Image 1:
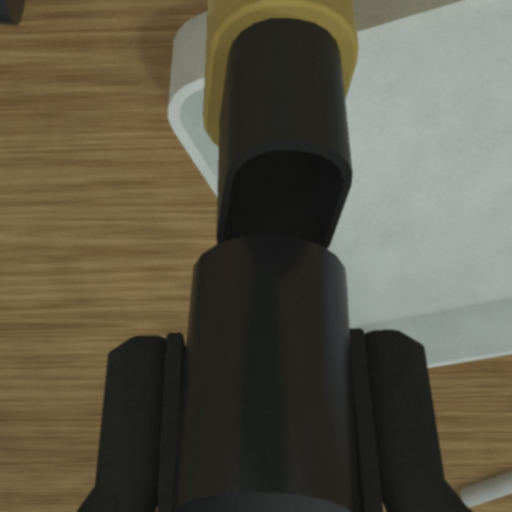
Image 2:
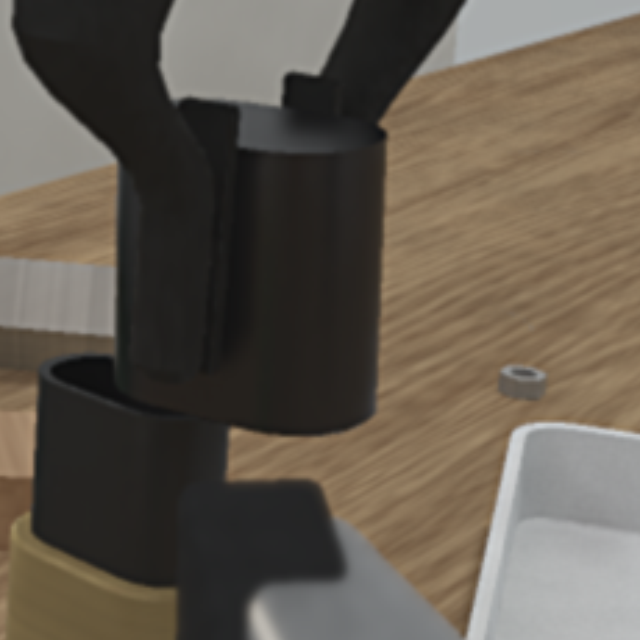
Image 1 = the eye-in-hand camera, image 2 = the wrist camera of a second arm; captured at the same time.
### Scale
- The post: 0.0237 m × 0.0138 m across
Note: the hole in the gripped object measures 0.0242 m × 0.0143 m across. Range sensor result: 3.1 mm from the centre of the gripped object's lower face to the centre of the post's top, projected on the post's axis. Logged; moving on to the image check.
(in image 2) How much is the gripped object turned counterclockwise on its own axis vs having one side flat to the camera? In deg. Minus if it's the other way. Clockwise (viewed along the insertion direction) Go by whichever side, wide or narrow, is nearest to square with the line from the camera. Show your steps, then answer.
Across its leading end, its midline runs from (130, 366) to (364, 425)
Square to the camera, that would run from (108, 386) to (380, 402)
So it's rolled about 30° clockwise
So: -30

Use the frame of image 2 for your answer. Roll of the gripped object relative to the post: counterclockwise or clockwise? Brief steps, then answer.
Across its leading end, its midline runs from (130, 366) to (364, 425)
Matched to the post, that would run from (142, 361) to (353, 430)
So it's rolled about 9° counterclockwise
So: Counterclockwise

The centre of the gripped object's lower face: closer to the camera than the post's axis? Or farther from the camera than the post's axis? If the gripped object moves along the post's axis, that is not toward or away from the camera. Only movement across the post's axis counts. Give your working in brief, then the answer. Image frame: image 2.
Image 2: leading end at (242, 394), post at (133, 384)
Image 1: leading end at (269, 303), post at (281, 212)
Let g be the gap along the axis, d the offset away from image 2's camera, and s the offset to the right in image 2
s ≈ 11.9 mm
In image 2 it looks 0.0 mm out along the axis: 0.94 g + 0.33 d - 0.01 s = 0.0
In image 1 it looks -1.8 mm across the axis (right is positive): 0.87 d + 0.49 s = -1.8
Solving: g = 3.2 mm, d = -8.8 mm
So: Closer

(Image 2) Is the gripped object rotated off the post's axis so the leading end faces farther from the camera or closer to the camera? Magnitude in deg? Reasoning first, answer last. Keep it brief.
Leading end at (242, 394)
20 mm back along its center line: (247, 214)
If it were straight, that would be at (255, 214)
The difference has a component of 0.6 px closer to the camera
At about 2.39 px/mm, that's 0.6 / 2.39 = 0.3 mm
Its back end leans asin(0.3 / 20) = 1° that way, so its leading end points farther from the camera
So: Farther, 1°

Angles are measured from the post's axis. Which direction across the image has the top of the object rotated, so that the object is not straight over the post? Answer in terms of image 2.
Left

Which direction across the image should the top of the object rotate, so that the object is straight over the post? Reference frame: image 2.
Right
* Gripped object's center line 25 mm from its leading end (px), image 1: (266, 496)
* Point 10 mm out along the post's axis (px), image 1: (283, 285)
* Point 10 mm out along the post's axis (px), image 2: (138, 299)
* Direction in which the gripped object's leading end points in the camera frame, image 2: [0.01, 0.98, 0.20]
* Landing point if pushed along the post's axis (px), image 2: (240, 421)
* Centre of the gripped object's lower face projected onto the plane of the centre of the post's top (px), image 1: (269, 282)
